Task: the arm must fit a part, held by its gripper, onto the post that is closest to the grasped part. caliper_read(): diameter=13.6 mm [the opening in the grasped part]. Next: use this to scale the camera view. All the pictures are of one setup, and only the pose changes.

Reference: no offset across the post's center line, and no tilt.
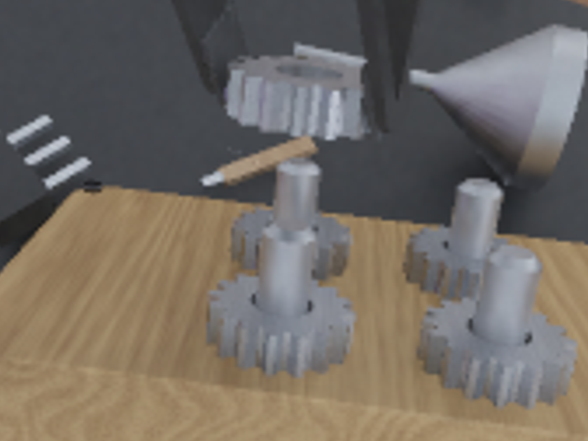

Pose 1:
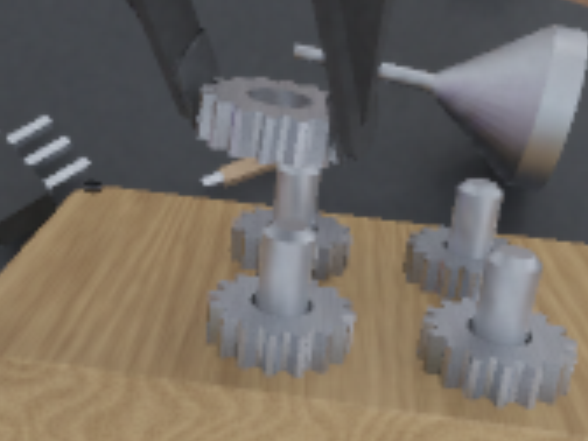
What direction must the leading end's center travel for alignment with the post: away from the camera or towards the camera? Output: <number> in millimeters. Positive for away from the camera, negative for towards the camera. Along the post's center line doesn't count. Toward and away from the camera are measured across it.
-1.6

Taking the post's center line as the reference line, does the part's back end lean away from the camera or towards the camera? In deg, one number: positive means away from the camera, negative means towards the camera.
-1.8
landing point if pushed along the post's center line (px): (265, 218)
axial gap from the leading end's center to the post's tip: 17.1 mm

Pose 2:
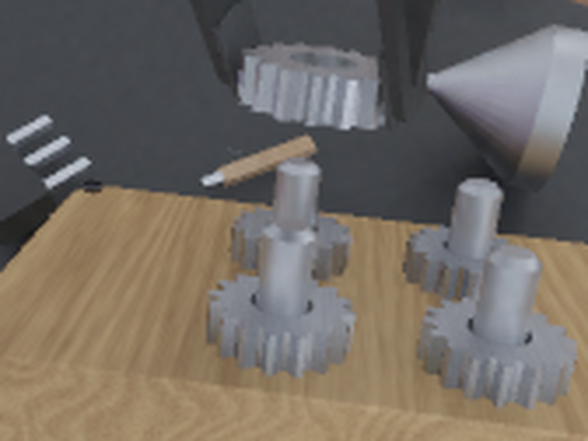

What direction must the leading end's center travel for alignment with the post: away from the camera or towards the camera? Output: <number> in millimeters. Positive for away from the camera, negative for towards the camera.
0.9

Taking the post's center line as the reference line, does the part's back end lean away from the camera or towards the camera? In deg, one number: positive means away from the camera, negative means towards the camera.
-0.6
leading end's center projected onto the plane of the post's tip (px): (302, 227)
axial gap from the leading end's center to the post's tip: 25.8 mm

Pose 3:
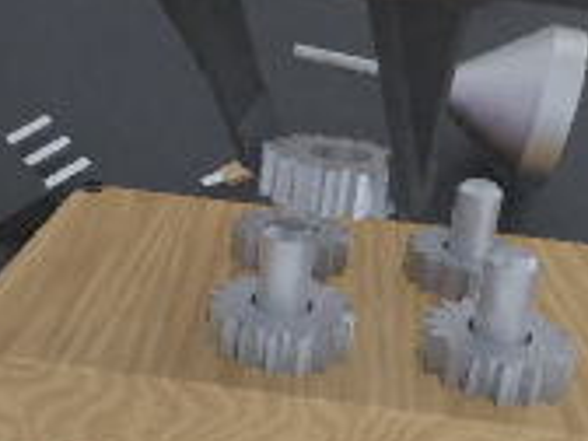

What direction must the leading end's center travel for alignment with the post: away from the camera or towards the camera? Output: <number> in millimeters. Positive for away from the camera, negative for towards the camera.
-3.8

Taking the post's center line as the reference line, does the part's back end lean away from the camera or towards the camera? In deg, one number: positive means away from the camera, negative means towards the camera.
2.5
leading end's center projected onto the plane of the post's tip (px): (329, 222)
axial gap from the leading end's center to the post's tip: 6.2 mm
